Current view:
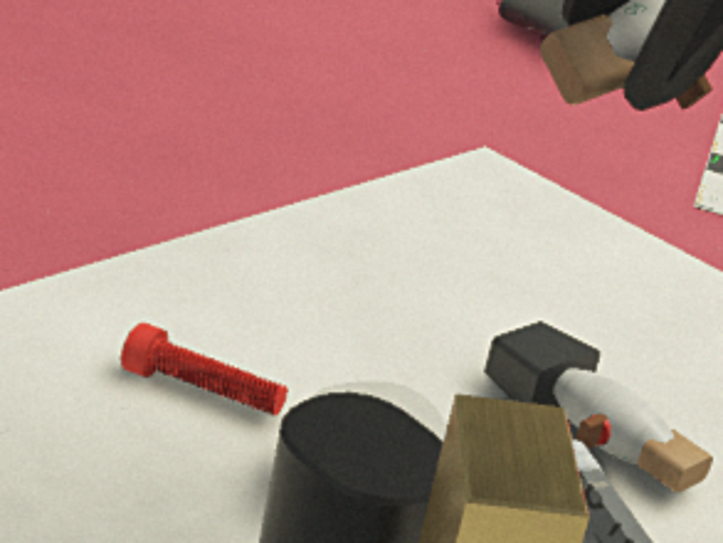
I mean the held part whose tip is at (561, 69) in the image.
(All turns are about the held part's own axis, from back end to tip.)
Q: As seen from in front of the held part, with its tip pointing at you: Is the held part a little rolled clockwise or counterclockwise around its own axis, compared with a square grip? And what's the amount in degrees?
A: clockwise, 17°
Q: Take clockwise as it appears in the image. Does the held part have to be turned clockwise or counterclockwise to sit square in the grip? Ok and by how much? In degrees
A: counterclockwise, 17°
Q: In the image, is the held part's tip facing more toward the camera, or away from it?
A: toward
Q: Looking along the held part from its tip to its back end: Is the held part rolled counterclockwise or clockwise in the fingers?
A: clockwise
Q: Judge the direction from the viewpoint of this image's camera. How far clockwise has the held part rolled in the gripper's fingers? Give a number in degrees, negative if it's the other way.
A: +17
